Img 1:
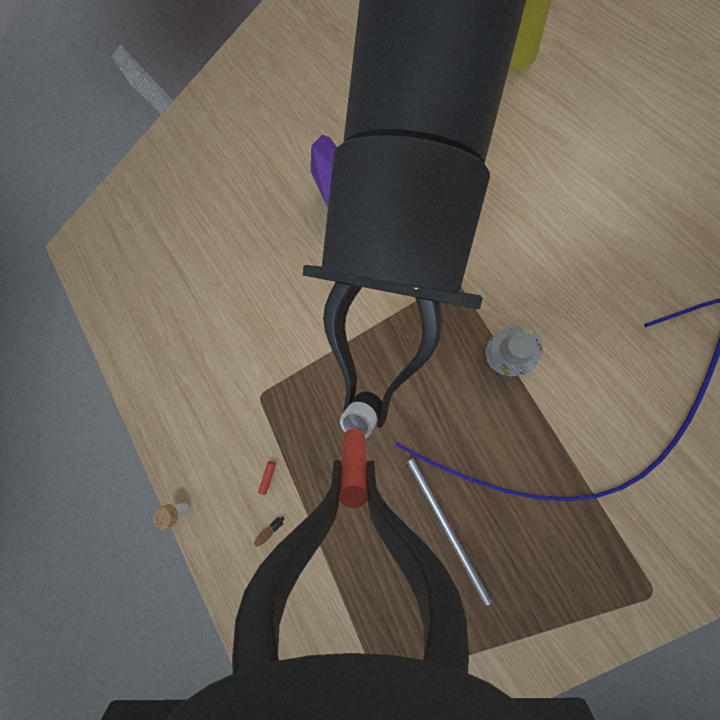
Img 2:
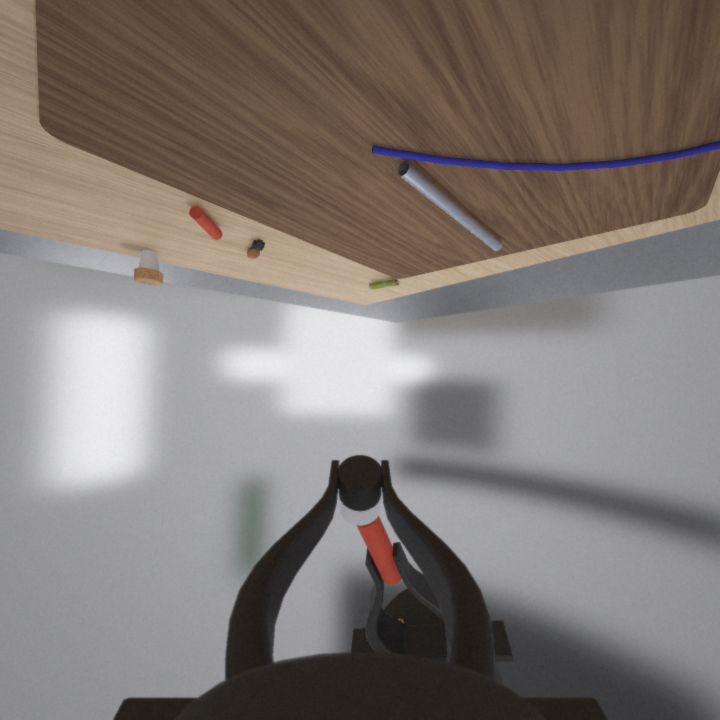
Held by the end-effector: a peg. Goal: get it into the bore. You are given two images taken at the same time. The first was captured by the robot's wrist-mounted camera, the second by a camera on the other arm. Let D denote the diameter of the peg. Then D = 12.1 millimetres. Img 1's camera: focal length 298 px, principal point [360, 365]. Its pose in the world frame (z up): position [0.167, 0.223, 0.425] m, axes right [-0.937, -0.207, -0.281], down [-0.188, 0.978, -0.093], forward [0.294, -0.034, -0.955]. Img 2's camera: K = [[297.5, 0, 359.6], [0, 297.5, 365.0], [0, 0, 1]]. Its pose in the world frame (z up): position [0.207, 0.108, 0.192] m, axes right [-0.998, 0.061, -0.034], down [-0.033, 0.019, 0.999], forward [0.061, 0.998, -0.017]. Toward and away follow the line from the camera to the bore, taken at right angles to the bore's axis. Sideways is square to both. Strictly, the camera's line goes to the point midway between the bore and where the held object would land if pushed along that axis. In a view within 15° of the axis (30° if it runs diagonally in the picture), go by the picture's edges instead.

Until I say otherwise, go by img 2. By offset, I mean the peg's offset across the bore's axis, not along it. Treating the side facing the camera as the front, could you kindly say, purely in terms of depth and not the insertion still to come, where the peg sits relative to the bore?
Behind it

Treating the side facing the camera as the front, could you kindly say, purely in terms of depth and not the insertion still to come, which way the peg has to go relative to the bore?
Toward the front

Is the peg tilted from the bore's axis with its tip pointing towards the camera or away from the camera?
away

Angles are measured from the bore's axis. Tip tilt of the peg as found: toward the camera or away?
As found, the tip is tilted 7° away from the camera.
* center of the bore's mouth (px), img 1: [355, 425]
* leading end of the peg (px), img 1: [354, 437]
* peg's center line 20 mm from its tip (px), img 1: [353, 461]
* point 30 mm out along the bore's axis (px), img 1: [333, 459]
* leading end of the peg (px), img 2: [365, 516]
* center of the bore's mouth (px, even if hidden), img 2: [360, 506]
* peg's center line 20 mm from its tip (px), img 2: [378, 544]
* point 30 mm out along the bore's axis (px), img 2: [360, 543]
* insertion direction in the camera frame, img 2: [0.00, -0.88, -0.47]
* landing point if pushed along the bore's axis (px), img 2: [366, 504]
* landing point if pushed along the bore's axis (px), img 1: [359, 428]
